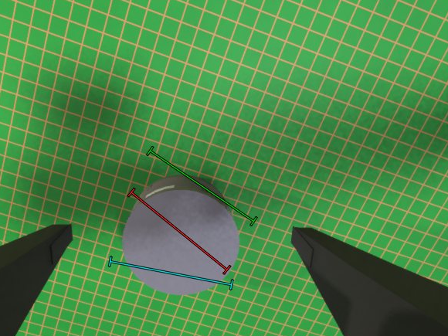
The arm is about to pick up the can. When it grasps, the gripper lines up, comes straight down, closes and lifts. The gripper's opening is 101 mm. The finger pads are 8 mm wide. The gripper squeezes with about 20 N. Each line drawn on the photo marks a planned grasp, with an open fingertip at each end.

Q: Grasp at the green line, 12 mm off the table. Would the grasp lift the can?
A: No.
